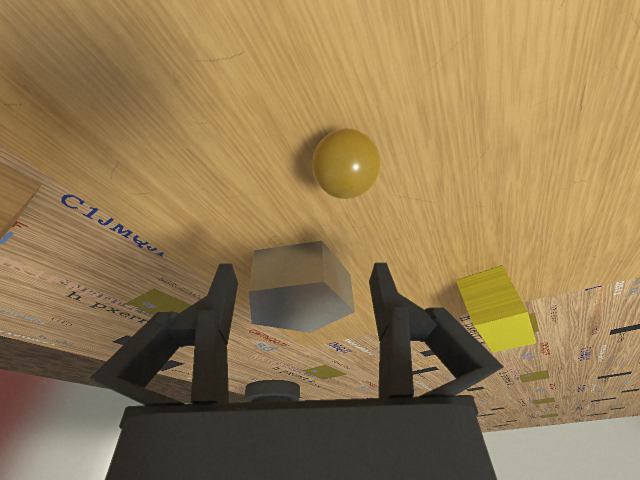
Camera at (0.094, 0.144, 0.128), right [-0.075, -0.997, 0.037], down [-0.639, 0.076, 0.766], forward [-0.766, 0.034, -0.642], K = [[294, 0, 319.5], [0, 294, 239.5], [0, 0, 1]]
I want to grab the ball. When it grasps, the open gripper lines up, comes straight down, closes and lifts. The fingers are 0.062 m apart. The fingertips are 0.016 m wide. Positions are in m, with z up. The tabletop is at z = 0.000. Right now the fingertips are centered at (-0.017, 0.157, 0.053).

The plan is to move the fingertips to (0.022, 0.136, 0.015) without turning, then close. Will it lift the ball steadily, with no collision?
Yes.

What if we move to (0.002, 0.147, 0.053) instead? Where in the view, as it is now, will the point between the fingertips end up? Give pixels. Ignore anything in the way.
(321, 245)

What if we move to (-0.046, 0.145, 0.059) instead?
(333, 311)
